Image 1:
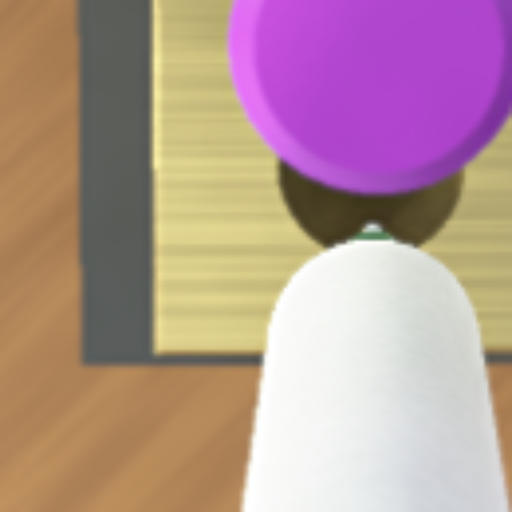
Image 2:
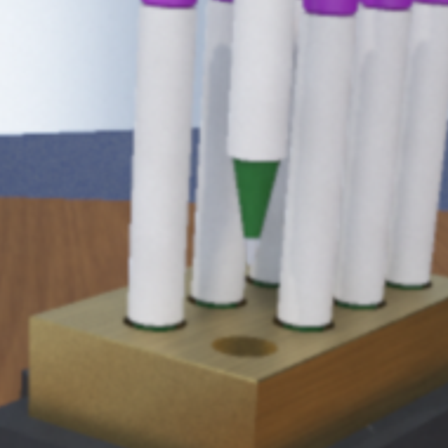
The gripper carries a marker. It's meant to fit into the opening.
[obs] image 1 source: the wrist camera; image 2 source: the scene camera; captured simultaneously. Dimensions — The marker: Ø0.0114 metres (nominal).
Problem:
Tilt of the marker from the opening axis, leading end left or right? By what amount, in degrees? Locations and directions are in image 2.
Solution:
Right, 0.5 degrees
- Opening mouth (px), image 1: (371, 166)
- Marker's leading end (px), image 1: (373, 233)
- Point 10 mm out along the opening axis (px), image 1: (371, 202)
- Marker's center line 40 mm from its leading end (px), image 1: (376, 476)
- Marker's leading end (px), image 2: (250, 264)
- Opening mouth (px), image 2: (244, 346)
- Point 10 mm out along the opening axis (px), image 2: (247, 299)
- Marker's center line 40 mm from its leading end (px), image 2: (262, 58)
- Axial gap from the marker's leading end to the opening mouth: 17.3 mm
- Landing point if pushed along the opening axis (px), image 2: (244, 346)
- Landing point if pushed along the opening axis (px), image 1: (371, 166)
